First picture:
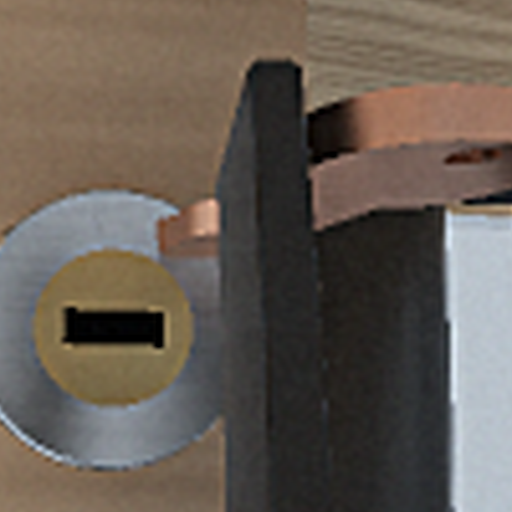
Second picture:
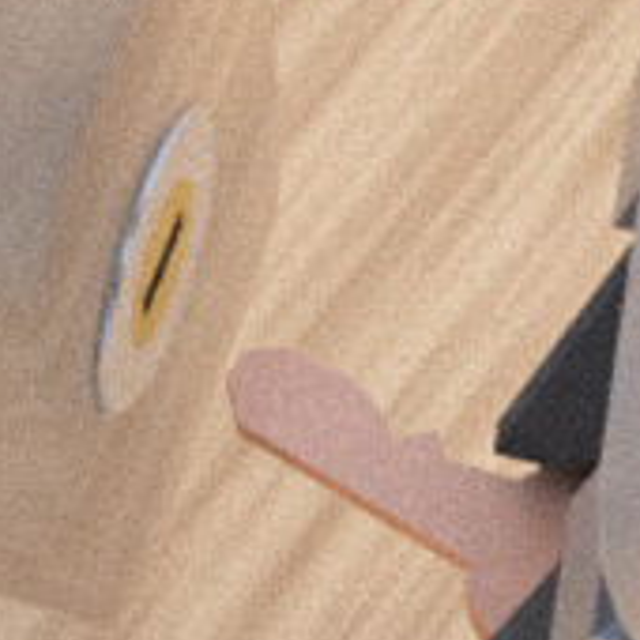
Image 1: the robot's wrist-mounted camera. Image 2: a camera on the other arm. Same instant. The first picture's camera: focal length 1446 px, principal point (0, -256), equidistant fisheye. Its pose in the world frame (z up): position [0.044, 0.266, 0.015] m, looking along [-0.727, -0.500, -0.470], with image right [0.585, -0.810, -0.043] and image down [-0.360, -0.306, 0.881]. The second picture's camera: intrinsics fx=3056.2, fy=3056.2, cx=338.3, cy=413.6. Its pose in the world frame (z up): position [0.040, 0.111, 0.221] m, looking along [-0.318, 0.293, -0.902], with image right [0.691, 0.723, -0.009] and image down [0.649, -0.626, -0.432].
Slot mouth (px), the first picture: (113, 327)
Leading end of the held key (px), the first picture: (180, 244)
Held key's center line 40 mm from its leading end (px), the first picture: (479, 126)
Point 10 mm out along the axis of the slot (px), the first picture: (139, 318)
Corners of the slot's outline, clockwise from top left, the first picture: (63, 307), (164, 311), (163, 347), (62, 343)
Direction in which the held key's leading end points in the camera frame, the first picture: [-0.38, 0.47, 0.80]
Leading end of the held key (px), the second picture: (235, 369)
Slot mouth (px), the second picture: (162, 263)
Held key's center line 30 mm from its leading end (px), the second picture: (547, 557)
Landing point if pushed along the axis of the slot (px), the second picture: (150, 344)
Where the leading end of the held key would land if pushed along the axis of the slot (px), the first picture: (159, 255)

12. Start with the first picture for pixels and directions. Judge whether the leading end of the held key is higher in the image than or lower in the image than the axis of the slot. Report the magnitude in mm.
Higher, 7 mm

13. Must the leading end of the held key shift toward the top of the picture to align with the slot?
No

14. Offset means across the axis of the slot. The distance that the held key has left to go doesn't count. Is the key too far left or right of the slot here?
right

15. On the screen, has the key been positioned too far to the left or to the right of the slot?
It has been positioned too far to the right.

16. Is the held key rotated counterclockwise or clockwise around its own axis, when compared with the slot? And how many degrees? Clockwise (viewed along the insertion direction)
Counterclockwise, 1 degree

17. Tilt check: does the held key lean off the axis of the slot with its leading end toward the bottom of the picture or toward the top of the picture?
Down

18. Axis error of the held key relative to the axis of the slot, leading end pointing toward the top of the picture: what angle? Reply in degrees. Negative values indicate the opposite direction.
-2

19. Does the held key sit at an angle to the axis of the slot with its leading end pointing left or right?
Left

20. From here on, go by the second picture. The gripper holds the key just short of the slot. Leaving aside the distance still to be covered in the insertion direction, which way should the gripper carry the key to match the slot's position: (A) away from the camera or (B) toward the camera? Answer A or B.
B

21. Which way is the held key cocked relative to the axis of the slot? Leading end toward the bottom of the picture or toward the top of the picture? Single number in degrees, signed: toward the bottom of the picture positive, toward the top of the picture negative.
-14

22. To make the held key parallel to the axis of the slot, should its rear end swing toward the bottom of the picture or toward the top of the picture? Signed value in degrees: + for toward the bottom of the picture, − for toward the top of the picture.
-14
